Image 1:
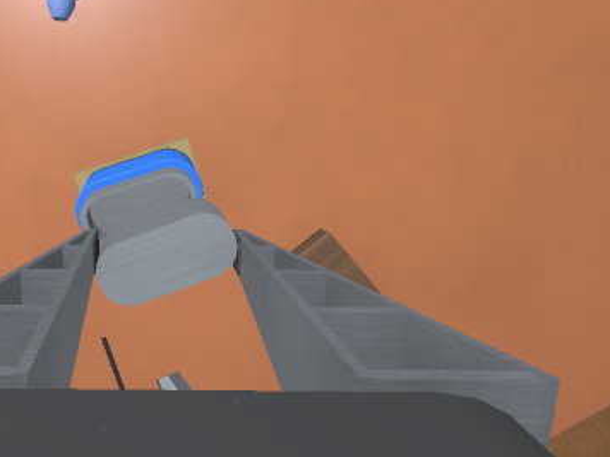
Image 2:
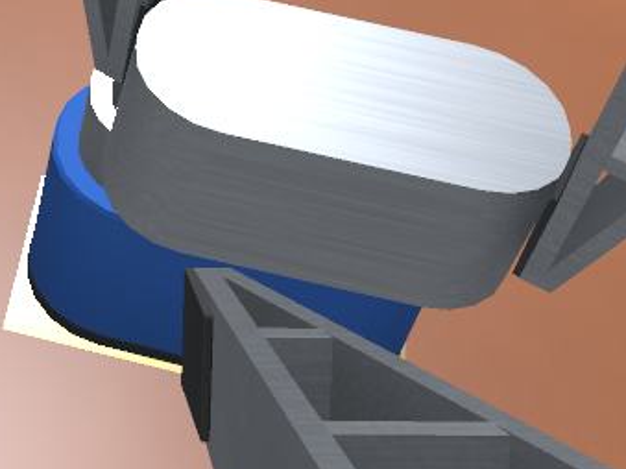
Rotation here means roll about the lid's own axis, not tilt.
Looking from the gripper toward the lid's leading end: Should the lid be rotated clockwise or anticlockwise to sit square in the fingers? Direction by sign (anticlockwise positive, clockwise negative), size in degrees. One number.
-21
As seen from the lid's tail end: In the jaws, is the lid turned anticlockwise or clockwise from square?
anticlockwise
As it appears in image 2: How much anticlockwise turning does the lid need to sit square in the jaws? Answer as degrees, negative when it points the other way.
-21
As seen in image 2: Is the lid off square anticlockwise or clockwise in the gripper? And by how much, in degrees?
anticlockwise, 21°
